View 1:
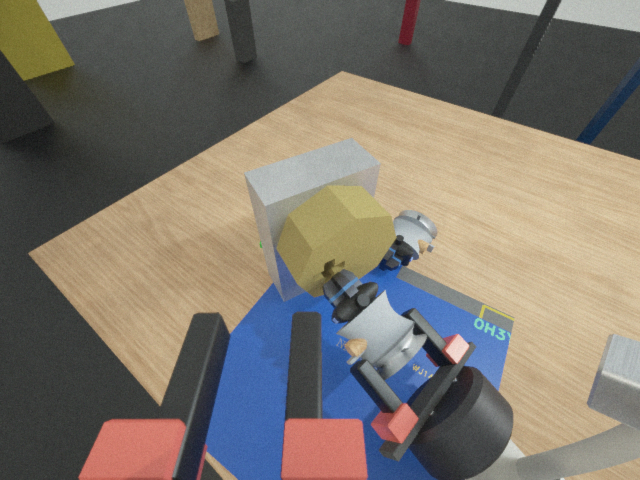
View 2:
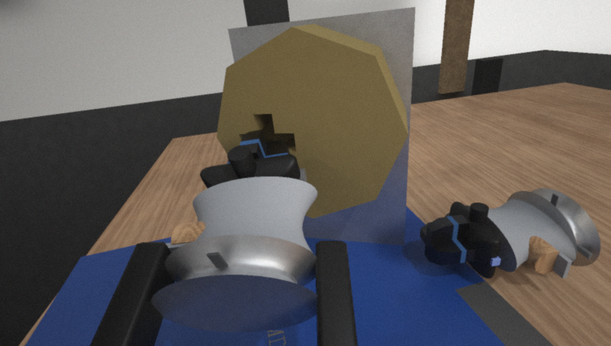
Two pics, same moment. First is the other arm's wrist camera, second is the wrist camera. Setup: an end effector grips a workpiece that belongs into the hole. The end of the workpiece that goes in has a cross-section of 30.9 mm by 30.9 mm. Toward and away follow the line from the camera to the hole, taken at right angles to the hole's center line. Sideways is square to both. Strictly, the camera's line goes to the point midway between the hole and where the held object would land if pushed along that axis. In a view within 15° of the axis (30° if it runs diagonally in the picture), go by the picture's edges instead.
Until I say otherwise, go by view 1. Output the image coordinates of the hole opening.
[329, 271]
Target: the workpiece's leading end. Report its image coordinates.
[332, 277]
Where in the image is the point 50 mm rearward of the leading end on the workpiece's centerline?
[371, 323]
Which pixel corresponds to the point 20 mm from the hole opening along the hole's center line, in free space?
[341, 288]
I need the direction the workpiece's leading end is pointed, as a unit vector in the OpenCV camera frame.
[-0.64, -0.74, 0.19]
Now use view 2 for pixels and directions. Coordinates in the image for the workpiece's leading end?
[262, 148]
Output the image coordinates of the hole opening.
[267, 142]
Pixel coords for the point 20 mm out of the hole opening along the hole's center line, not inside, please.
[252, 157]
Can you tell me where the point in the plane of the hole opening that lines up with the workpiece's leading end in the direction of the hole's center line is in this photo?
[266, 143]
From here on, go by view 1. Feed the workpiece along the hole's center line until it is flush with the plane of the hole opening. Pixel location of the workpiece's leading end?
[328, 272]
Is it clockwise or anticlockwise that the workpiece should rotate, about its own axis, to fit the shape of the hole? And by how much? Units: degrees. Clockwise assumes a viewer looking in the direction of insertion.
clockwise, 3 degrees
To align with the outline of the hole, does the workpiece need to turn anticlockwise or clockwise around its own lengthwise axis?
clockwise
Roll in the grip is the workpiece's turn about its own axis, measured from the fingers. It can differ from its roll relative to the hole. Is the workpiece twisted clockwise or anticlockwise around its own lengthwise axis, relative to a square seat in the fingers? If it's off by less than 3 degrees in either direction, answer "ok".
anticlockwise
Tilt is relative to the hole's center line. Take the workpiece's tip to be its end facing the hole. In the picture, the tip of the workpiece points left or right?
left
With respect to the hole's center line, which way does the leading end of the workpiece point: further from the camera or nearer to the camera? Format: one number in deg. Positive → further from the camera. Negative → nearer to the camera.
-21
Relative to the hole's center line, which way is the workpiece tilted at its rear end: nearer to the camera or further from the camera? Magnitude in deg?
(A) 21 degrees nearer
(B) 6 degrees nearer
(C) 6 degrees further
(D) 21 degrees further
D
